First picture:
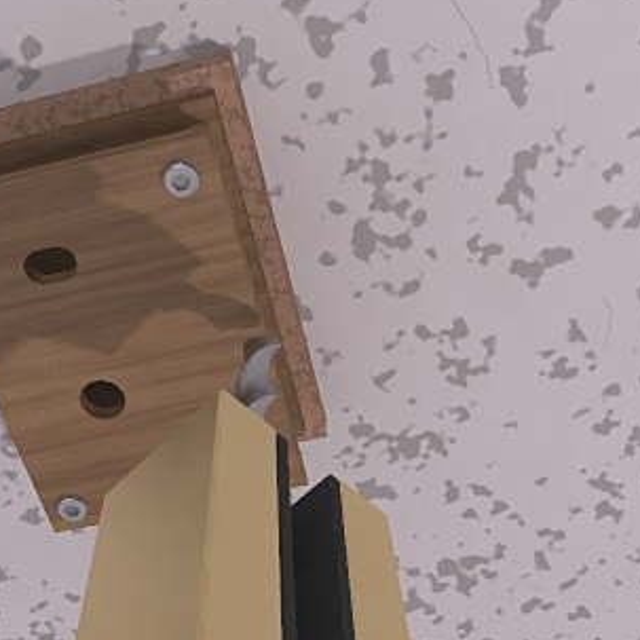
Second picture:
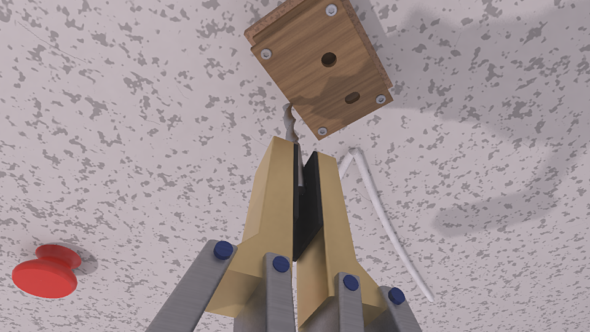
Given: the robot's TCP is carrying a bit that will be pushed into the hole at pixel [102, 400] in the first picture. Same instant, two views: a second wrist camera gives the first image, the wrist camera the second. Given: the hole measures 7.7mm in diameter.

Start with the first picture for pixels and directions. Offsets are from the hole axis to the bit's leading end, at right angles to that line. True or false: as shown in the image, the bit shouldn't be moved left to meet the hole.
False

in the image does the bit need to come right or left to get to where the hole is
left

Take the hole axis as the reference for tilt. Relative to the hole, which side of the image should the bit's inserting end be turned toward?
Left

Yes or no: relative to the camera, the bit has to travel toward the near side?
No

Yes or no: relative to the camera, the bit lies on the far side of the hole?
No

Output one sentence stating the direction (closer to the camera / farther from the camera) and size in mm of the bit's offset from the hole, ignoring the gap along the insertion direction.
The bit is 18.0 mm closer to the camera.
